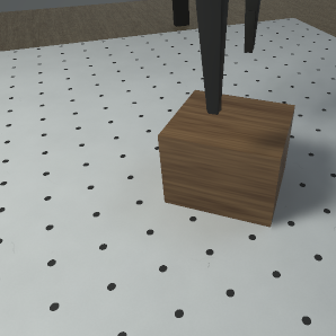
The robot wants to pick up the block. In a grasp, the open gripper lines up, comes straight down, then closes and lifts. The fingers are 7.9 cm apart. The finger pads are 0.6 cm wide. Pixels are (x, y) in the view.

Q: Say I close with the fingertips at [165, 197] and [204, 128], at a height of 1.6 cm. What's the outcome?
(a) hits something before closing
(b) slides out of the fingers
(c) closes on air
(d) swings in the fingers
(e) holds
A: e
